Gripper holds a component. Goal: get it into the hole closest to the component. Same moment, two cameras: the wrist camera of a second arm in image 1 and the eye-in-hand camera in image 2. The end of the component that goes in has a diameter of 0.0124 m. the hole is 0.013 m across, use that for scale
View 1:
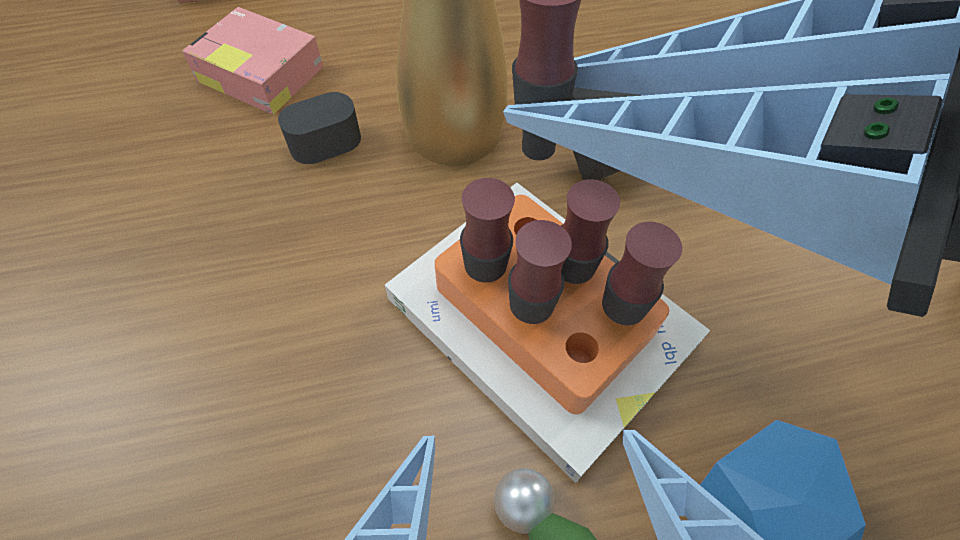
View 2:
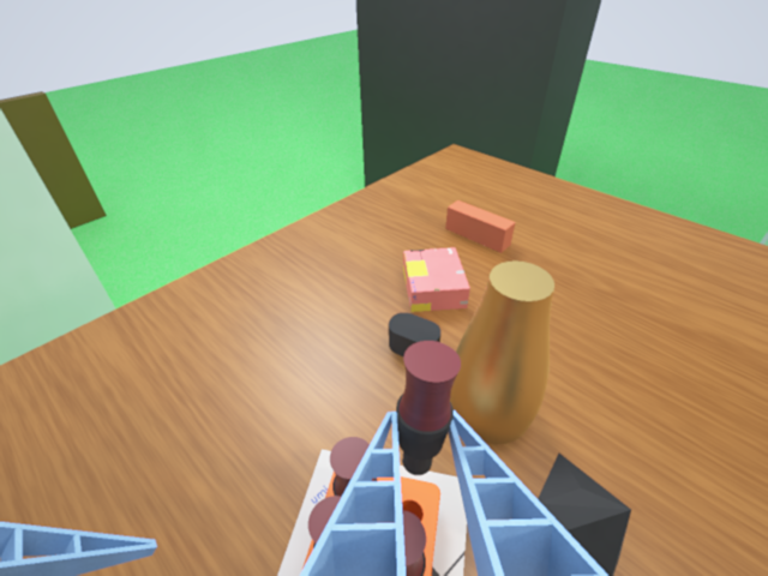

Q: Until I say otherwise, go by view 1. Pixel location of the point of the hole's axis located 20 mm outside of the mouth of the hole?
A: (532, 200)

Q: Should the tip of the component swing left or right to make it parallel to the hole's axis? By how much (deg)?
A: left, 3°

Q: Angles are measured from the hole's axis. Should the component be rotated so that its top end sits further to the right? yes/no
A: yes

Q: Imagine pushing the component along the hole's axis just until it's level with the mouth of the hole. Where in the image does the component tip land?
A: (527, 224)

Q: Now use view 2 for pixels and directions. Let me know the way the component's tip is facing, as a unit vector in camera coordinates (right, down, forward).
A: [-0.04, 0.81, 0.59]

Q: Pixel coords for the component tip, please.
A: (416, 462)

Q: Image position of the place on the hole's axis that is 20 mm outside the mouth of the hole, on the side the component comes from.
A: (411, 494)

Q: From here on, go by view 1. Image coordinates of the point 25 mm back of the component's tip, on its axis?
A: (542, 92)

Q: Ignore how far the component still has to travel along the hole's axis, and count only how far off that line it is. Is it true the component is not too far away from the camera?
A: No

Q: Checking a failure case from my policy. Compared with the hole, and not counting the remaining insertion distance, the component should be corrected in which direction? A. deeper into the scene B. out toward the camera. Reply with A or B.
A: B

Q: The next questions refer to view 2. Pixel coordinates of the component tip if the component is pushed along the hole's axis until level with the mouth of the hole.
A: (413, 510)

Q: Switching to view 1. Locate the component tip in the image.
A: (538, 149)

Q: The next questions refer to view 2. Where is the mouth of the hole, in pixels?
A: (410, 513)

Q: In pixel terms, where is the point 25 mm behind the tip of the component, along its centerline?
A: (422, 425)

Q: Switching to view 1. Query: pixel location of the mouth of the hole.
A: (528, 228)

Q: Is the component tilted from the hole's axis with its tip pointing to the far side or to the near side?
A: near side

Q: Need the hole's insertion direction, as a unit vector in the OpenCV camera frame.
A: [-0.01, 0.53, 0.85]
